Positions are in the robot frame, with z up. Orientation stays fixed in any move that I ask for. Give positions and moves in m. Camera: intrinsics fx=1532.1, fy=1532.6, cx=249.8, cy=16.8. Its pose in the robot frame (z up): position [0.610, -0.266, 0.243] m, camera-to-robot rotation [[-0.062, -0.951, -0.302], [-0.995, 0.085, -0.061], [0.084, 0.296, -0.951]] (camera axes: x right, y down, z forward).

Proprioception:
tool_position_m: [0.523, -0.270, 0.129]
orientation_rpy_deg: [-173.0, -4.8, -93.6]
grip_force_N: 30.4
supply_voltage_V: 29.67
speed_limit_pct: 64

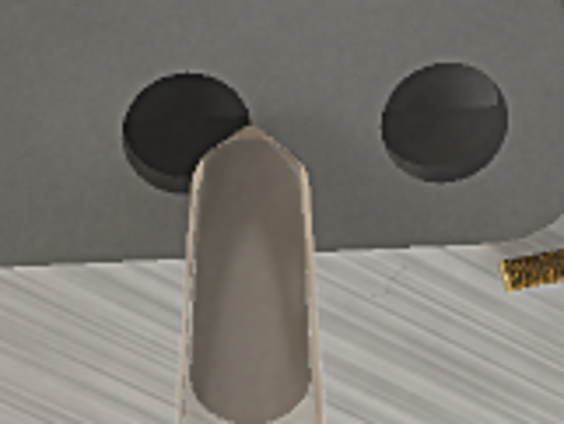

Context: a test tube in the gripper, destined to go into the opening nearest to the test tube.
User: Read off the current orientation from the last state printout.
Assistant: [-173.0, -4.8, -93.6]

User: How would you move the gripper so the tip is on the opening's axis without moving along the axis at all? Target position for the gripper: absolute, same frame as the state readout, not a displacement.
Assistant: [0.523, -0.262, 0.129]
